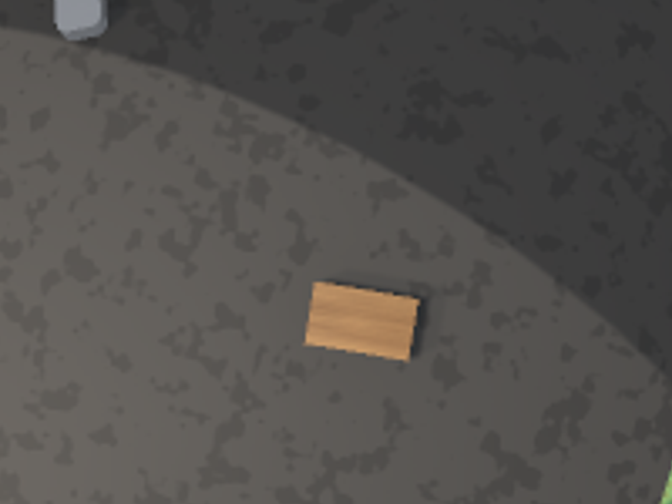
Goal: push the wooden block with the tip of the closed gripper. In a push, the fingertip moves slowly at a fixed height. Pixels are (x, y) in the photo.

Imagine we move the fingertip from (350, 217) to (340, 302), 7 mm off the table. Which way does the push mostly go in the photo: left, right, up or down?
down

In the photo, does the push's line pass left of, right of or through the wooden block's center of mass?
Left of it

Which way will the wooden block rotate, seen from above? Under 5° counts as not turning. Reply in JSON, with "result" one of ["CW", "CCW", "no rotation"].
{"result": "CCW"}
